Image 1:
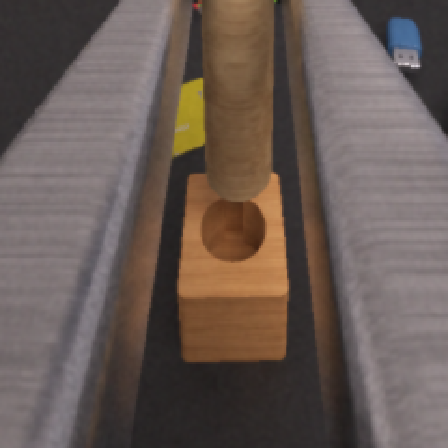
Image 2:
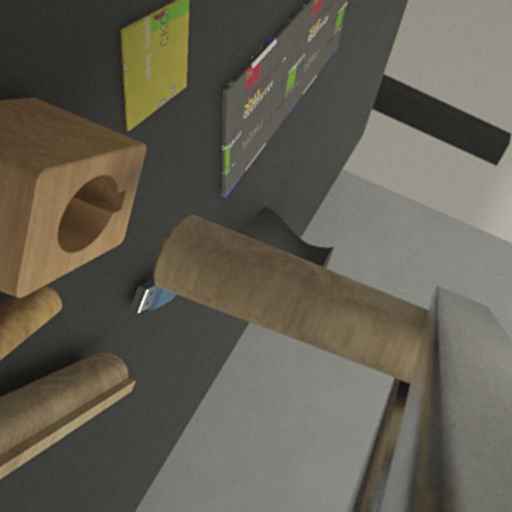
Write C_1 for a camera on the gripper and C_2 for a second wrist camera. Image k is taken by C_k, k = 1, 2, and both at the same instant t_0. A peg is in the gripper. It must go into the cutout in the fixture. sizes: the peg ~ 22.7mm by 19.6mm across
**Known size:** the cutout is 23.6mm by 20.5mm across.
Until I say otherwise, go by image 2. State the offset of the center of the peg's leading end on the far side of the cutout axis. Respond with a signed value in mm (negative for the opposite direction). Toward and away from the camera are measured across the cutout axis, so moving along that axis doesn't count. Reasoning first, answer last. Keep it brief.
Image 2: leading end at (174, 249), cutout at (89, 213)
Image 1: leading end at (238, 172), cutout at (233, 227)
Let g be the gap along the axis, d the offset away from image 2's camera, and s the offset downward in image 2
s ≈ 0.5 mm
In image 2 it looks 19.1 mm out along the axis: 0.9 g + 0.44 d = 19.1
In image 1 it looks 1.7 mm across the axis (right is positive): 0.51 d + 0.86 s = 1.7
Solving: g = 20.0 mm, d = 2.5 mm
So: 2.5
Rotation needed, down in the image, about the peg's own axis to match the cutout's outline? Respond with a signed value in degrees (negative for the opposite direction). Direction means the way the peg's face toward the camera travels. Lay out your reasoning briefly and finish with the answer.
Across its leading end, its midline runs from (165, 279) to (183, 218)
Matched to the cutout, that would run from (165, 278) to (182, 219)
So it's rolled about 1° up in the image
So: 1
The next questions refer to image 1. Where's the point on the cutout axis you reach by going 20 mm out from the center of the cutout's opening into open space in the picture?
(233, 178)
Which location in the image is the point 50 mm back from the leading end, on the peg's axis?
(238, 34)
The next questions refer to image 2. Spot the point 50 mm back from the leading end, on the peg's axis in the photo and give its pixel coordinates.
(361, 323)
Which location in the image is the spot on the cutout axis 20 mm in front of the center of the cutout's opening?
(171, 246)
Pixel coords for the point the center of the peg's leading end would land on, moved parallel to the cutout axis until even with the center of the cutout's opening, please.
(94, 217)
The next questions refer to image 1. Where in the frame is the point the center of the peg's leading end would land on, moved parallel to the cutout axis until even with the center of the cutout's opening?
(238, 220)
